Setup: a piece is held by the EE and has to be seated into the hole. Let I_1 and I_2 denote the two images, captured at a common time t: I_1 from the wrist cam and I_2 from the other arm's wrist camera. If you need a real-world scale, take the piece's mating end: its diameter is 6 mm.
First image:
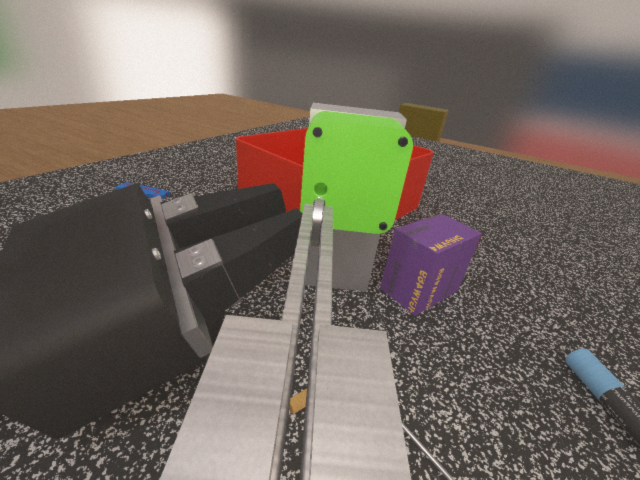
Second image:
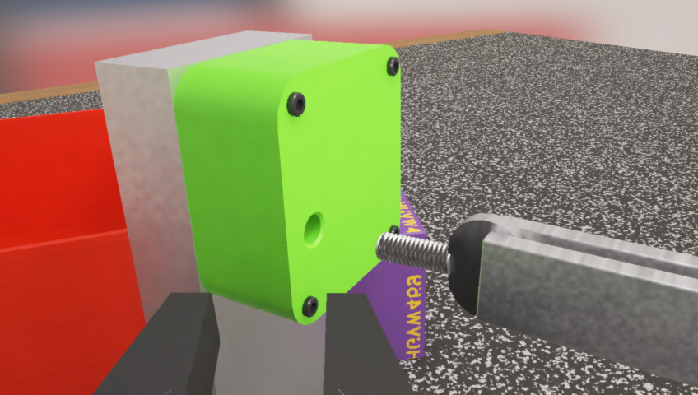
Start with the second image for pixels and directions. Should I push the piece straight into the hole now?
Yes. It's lined up and straight, so slide it straight in.
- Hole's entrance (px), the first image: (320, 189)
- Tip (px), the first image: (319, 202)
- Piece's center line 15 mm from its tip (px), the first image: (318, 215)
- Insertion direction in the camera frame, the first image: [0.04, -0.52, 0.85]
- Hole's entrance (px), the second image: (314, 230)
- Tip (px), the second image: (381, 245)
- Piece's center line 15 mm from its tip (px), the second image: (451, 259)
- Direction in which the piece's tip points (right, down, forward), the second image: [-0.85, -0.14, 0.50]
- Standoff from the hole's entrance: 16.4 mm
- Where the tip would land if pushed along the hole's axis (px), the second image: (314, 229)
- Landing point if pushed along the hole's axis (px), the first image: (320, 189)
